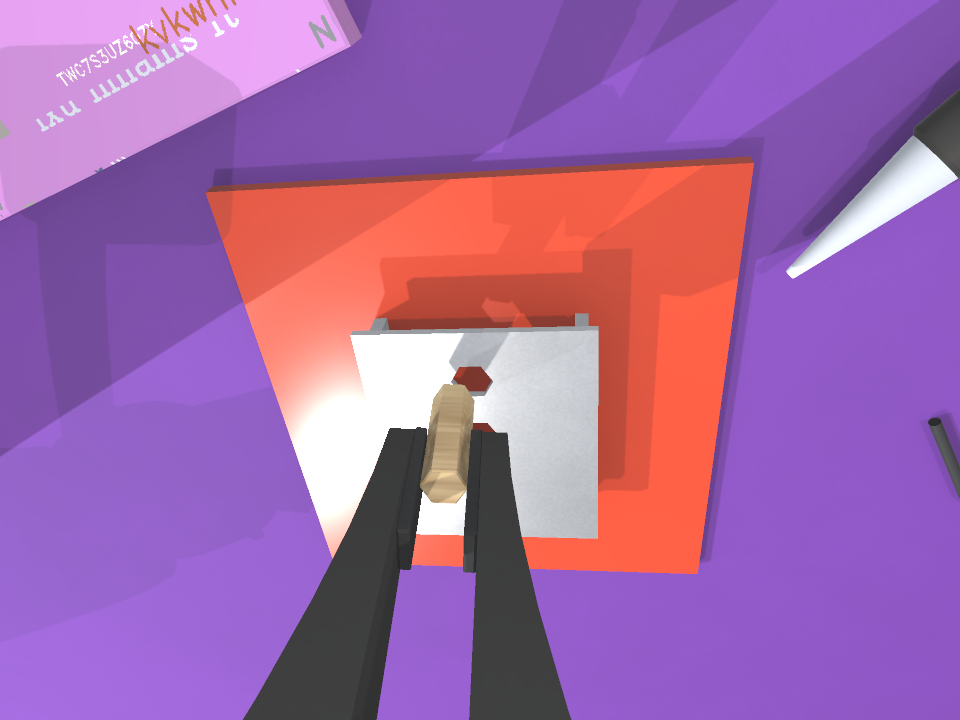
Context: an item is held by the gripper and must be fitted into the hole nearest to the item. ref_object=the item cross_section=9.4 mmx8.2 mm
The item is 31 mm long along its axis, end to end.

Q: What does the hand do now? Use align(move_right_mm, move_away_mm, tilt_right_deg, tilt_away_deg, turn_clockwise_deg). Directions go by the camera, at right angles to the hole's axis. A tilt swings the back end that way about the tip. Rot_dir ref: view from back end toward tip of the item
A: align(3.2, -1.8, -4, 7, -7)
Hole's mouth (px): (472, 381)
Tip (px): (453, 398)
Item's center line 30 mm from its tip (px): (443, 486)
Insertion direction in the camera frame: [0.11, -0.59, 0.80]

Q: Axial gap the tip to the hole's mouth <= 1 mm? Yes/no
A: No
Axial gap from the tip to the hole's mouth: 5 mm
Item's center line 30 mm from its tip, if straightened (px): (431, 497)
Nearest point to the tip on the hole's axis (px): (469, 395)
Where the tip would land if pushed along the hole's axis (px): (457, 384)
